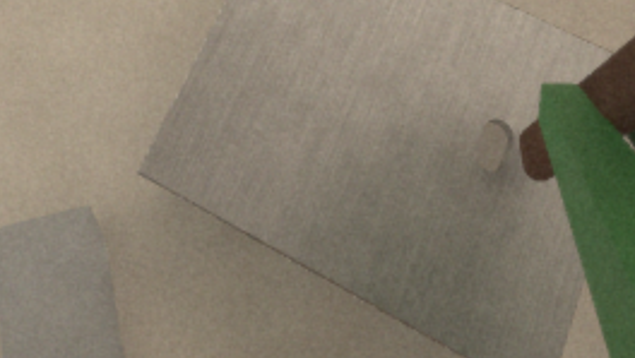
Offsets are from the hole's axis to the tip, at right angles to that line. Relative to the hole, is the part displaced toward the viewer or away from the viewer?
Away from the viewer
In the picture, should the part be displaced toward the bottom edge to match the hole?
No
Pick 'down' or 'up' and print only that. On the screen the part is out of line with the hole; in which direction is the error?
down
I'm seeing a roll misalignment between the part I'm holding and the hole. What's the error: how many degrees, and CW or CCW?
27° CCW
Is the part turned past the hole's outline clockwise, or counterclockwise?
counterclockwise
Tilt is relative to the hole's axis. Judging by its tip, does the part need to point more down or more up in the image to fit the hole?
up
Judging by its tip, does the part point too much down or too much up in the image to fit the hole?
down
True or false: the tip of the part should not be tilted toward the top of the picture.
False
